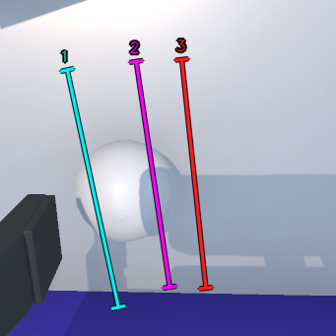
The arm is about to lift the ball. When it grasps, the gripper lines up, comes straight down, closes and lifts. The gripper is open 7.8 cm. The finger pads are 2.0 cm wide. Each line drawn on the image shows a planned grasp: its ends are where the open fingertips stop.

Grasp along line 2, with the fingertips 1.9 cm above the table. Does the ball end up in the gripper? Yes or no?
Yes
